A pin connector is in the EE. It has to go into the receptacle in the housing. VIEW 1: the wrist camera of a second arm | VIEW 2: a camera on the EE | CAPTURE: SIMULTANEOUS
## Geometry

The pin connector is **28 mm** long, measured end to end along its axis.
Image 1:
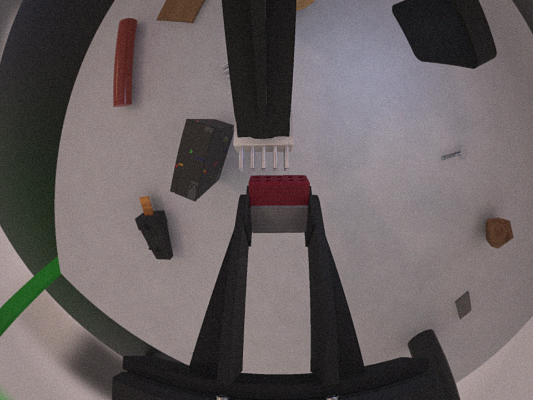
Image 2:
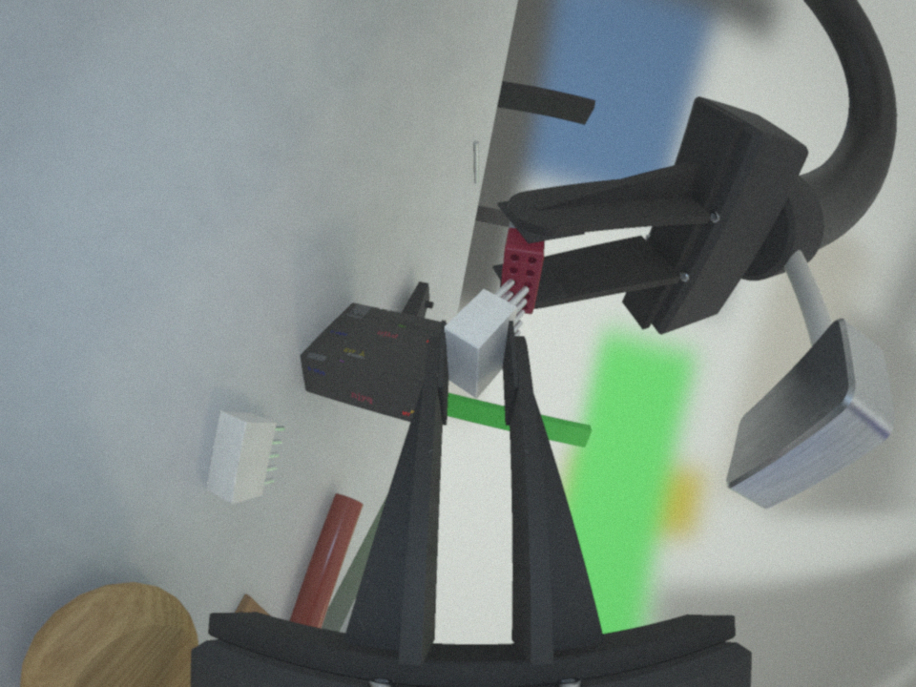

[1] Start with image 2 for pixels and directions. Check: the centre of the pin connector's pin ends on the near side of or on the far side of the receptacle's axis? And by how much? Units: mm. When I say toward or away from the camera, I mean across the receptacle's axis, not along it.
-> 7 mm to the far side
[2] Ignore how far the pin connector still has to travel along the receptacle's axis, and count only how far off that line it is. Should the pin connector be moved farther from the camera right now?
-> No
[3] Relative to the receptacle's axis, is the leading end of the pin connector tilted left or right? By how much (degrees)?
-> 26 degrees right
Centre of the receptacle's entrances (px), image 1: [278, 178]
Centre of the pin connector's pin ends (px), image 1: [264, 169]
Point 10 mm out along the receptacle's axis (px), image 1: [278, 156]
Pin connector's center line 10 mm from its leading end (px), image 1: [263, 148]
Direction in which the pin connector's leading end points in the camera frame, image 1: [0.01, 1.00, -0.04]
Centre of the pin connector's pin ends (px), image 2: [515, 308]
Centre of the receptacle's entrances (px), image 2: [519, 284]
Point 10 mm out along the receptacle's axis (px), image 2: [516, 307]
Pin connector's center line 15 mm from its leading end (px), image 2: [488, 337]
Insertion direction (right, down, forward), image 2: [0.21, -0.80, 0.56]
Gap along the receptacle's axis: 4 mm
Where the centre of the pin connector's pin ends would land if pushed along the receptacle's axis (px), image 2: [516, 299]
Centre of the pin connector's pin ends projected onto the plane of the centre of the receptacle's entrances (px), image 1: [264, 178]
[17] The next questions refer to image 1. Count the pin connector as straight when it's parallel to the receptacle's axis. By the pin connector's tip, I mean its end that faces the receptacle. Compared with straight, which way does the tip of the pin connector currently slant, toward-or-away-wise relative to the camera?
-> Toward the camera
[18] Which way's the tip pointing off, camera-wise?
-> Toward the camera.
